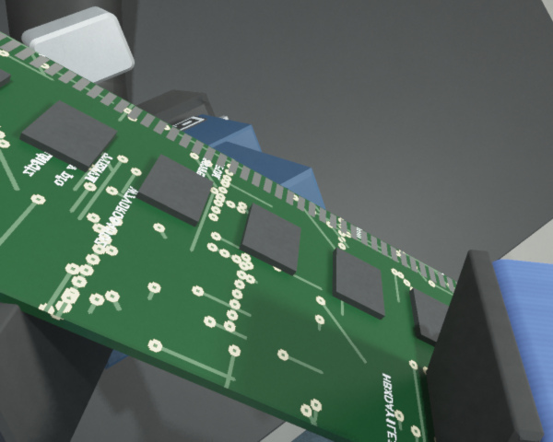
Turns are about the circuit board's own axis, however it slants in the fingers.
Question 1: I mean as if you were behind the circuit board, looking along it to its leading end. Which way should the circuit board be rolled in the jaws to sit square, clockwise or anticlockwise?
anticlockwise
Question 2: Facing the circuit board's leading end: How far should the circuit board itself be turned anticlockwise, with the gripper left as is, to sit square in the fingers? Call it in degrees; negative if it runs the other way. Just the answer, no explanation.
-27
